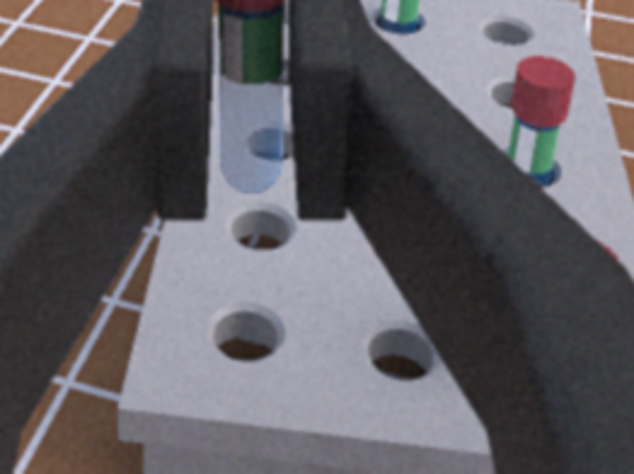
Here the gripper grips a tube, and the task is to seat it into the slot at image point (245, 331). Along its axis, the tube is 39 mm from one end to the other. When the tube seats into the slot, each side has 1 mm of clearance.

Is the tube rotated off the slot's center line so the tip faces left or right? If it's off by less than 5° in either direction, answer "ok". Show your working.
Tip at (251, 187)
20 mm back along its center line: (251, 59)
If it were straight, that would be at (258, 64)
The difference has a component of 7.3 px left
At about 7.73 px/mm, that's 7.3 / 7.73 = 0.9 mm
Its rear end leans asin(0.9 / 20) = 3° that way, so its tip points right
Answer: ok

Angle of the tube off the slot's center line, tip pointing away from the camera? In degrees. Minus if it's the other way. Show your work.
Tip at (251, 187)
20 mm back along its center line: (251, 59)
If it were straight, that would be at (258, 64)
The difference has a component of 4.5 px farther from the camera
At about 4.36 px/mm, that's 4.5 / 4.36 = 1.0 mm
Its rear end leans asin(1.0 / 20) = 3° that way, so its tip points closer to the camera
Answer: -3

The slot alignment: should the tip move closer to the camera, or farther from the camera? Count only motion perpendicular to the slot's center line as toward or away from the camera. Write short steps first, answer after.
Tip at (251, 187), slot at (245, 331)
Gap along the axis ≈ 36.4 mm
Pushed straight in, it lands at (239, 379)
Its miss has a component of 48.7 px closer to the camera
Scale that way ≈ 5.11 px/mm
Offset = 48.7 / 5.11 = 9.5 mm
Answer: Farther

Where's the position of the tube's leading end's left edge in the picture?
(237, 186)
